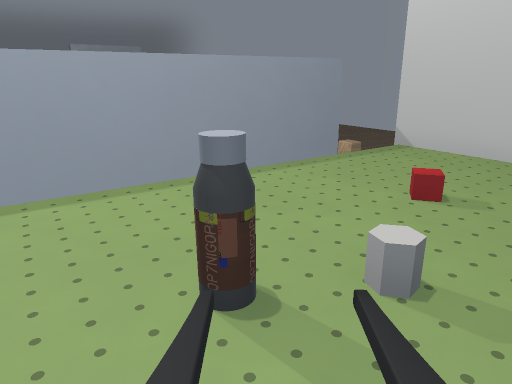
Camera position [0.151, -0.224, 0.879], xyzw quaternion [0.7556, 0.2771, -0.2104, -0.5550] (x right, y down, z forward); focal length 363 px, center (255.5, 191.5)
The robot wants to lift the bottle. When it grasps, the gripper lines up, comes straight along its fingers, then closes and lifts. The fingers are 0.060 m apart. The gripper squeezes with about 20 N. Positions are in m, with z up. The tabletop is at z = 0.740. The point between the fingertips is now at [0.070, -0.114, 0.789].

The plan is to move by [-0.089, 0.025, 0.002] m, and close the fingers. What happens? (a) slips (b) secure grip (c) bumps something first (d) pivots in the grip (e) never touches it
c

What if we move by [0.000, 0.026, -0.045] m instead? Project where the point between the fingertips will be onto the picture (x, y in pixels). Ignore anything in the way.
[311, 350]

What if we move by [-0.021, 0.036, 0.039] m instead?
[292, 184]

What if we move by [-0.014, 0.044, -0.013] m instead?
[310, 272]

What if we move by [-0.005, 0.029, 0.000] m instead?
[310, 267]
